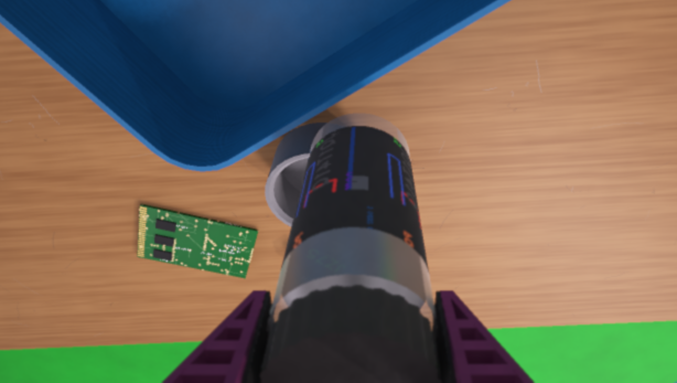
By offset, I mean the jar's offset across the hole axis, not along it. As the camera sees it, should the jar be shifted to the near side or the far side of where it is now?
the far side

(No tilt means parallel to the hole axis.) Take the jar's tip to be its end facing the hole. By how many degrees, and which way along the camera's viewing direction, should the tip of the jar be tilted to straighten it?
6° toward the camera

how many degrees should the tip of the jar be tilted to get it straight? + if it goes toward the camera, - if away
+6°

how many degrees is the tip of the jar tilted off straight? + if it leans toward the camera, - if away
-6°

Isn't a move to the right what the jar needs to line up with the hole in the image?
No
